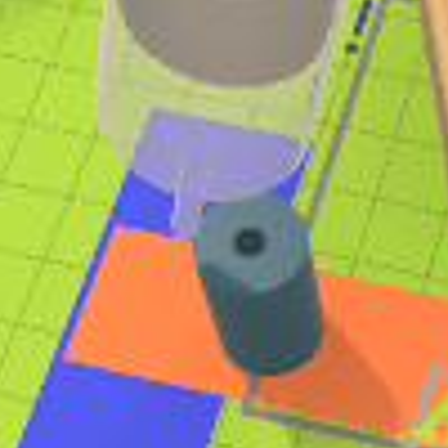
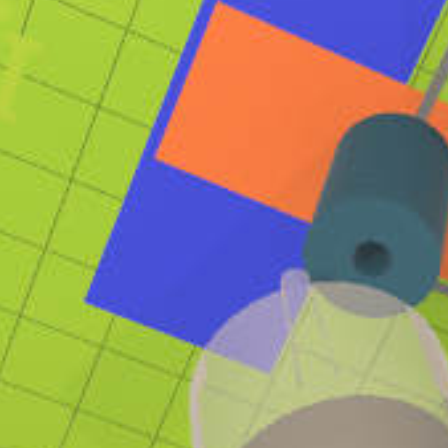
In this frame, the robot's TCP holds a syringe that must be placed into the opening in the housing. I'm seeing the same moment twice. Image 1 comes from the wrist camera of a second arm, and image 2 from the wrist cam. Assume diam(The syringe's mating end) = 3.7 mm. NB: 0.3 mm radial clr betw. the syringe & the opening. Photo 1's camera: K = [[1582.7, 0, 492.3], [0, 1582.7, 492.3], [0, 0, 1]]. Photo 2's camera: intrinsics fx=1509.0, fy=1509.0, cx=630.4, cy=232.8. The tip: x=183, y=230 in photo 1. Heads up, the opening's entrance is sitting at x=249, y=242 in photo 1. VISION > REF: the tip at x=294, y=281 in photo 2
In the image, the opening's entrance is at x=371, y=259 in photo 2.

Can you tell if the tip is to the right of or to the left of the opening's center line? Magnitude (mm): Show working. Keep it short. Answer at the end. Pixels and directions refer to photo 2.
Tip at x=294, y=281, opening at x=371, y=259
Gap along the axis ≈ 5.0 mm
Pushed straight in, it lands at x=302, y=257
Its miss has a component of 66.9 px to the left
Scale that way ≈ 9.48 px/mm
Offset = 66.9 / 9.48 = 7.1 mm
Answer: Left, 7.1 mm

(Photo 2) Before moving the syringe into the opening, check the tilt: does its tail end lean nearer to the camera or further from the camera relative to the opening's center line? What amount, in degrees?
Nearer, 6°

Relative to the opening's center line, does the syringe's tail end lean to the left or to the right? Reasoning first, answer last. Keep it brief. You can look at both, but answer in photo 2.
Tip at x=294, y=281
20 mm back along its center line: x=318, y=381
If it were straight, that would be at x=258, y=388
The difference has a component of 55.8 px to the right
At about 10.98 px/mm, that's 55.8 / 10.98 = 5.1 mm
Its tail end leans asin(5.1 / 20) = 15° that way, so its tip points to the left
Answer: Right

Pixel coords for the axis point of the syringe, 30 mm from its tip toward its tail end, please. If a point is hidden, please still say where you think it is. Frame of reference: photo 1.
x=213, y=66

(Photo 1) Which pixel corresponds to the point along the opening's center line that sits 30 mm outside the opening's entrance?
x=212, y=94

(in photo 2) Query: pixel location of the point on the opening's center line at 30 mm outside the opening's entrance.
x=330, y=420

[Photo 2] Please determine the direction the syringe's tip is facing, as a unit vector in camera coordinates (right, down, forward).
[-0.30, -0.44, 0.85]

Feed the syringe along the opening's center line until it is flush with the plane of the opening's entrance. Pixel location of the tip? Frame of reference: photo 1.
x=190, y=251

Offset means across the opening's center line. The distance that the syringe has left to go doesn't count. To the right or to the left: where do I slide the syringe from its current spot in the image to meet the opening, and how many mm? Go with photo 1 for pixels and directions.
To the right, 7.3 mm

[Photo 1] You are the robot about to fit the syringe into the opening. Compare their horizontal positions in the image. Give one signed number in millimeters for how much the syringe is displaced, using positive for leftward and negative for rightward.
+7.3 mm
